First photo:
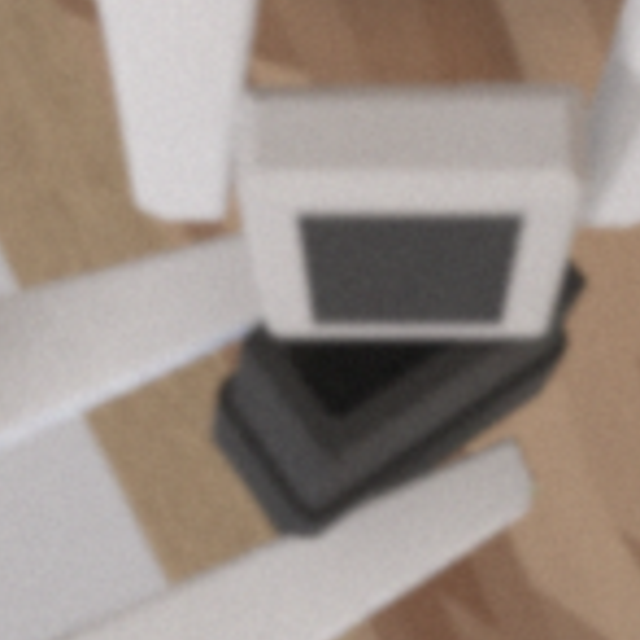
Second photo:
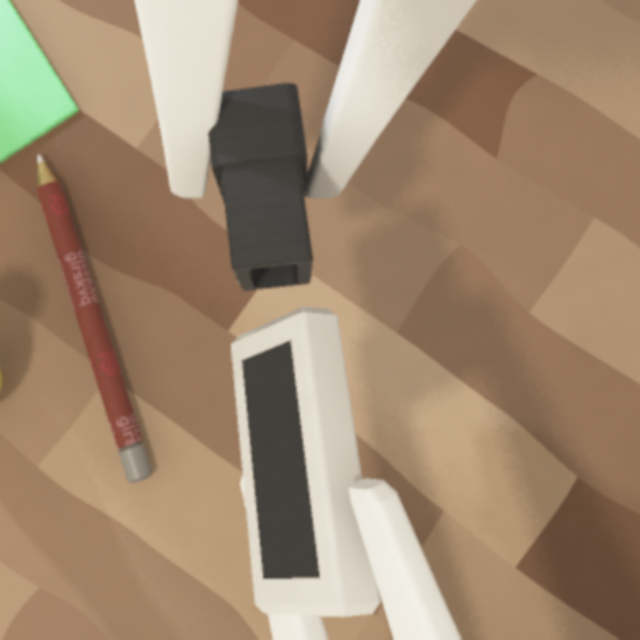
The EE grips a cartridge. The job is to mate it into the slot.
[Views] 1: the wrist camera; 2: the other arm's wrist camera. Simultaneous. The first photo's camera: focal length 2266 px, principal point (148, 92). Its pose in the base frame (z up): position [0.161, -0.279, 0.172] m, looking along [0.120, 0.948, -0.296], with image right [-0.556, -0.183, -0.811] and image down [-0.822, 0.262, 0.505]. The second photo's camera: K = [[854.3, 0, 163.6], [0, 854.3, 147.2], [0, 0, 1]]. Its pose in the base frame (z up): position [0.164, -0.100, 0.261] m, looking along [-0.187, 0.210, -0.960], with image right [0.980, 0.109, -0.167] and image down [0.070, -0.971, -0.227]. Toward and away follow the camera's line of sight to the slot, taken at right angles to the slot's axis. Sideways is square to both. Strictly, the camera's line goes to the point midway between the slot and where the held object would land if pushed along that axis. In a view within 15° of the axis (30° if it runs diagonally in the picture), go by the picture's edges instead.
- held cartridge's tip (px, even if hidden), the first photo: (406, 293)
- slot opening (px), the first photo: (415, 310)
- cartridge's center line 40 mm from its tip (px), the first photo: (409, 156)
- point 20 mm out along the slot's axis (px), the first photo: (445, 233)
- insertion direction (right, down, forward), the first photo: [-0.01, 0.39, 0.92]
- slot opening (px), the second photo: (274, 277)
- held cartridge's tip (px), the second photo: (280, 322)
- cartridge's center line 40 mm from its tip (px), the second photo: (311, 577)
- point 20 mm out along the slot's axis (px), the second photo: (289, 391)
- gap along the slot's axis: 8.4 mm
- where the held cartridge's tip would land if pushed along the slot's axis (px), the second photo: (274, 275)
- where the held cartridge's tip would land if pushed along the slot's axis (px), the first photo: (395, 323)

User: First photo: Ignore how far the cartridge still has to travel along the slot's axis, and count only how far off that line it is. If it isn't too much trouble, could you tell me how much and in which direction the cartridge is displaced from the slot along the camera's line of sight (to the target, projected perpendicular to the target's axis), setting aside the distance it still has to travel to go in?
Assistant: 1.8 mm toward the camera

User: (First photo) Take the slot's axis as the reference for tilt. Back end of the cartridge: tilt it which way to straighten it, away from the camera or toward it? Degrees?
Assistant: Away from the camera, 7°

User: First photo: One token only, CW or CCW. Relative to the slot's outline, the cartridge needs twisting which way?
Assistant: CCW

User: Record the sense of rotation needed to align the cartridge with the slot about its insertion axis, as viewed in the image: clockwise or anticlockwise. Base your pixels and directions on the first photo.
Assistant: anticlockwise

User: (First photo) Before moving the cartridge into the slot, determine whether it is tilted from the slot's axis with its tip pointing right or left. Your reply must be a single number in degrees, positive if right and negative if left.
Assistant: +4

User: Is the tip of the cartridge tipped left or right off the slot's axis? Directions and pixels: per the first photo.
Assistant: right
